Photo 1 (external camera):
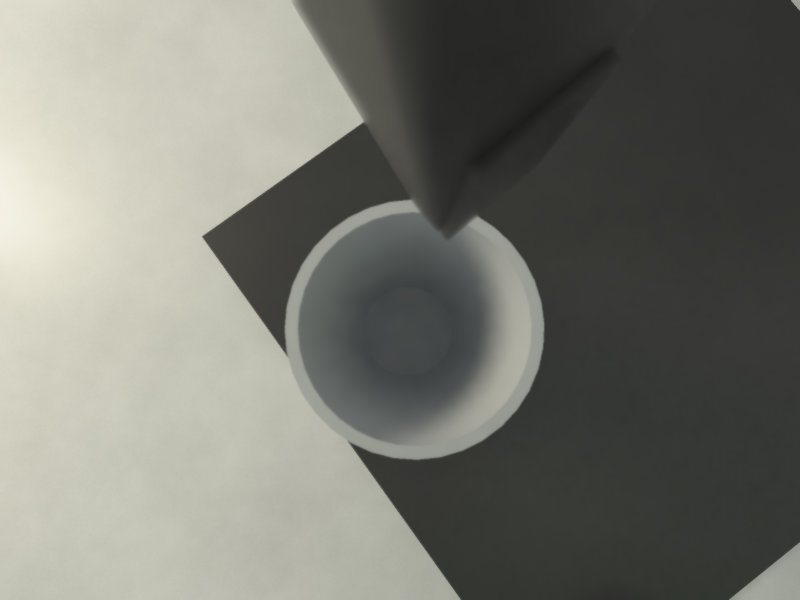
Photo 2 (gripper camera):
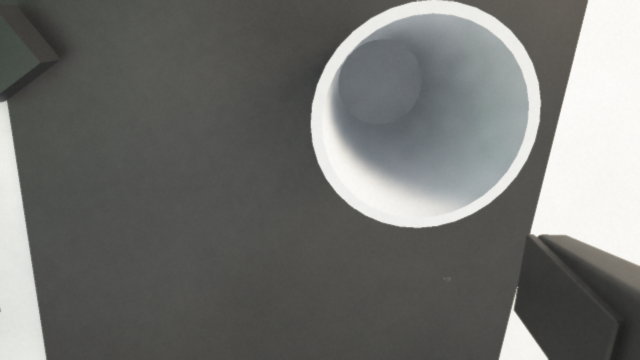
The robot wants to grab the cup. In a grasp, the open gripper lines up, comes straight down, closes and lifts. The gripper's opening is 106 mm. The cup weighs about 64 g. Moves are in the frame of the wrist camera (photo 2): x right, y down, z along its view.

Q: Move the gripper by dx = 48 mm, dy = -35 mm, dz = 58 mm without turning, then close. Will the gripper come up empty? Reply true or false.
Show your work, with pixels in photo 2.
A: Open fingertips: (266, 131) and (586, 133)
Their height above the table: 93 mm
Way in: clear.
The fingers overlap it by 8 mm from their tips.
Width at the pads: 70 mm
Once gripped, the pads press on it head-on.
Weight: about 64 g
Center of mass: (395, 96), 5 mm horizontally from the middle of where it's gripped
The pads can hold that.
Answer: false

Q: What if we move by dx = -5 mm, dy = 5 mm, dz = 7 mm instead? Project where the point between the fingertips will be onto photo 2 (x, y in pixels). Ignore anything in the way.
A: (241, 287)

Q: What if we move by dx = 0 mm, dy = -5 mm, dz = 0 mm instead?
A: (259, 247)

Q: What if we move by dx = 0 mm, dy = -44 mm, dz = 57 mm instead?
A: (282, 103)

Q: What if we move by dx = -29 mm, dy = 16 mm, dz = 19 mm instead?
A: (149, 322)

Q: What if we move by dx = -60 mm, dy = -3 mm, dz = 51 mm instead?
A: (89, 231)

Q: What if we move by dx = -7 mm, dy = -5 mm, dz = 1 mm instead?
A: (226, 248)
